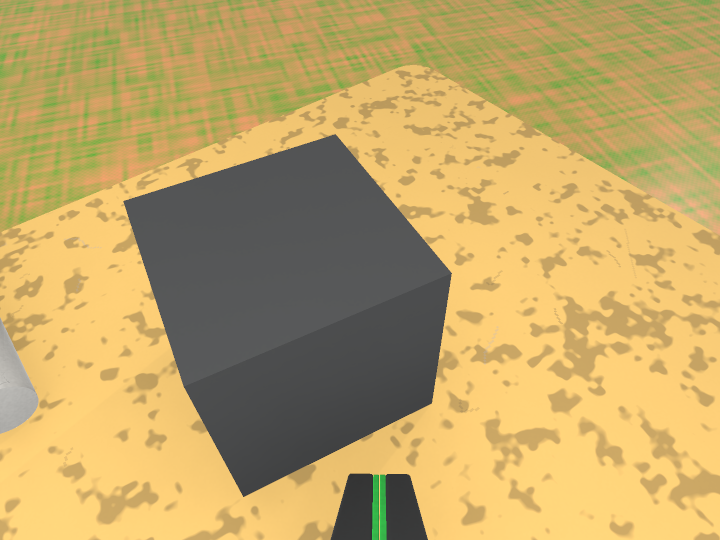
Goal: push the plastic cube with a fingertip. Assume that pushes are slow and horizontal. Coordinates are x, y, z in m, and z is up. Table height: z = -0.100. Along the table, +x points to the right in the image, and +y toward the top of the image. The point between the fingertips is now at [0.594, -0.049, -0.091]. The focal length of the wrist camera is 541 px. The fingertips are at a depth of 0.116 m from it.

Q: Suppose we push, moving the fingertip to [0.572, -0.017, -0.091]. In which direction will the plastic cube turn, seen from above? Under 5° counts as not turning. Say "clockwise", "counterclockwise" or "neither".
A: clockwise

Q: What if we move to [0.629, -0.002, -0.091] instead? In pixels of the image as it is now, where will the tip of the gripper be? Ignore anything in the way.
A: [505, 328]

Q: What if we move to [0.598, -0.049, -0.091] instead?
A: [398, 511]
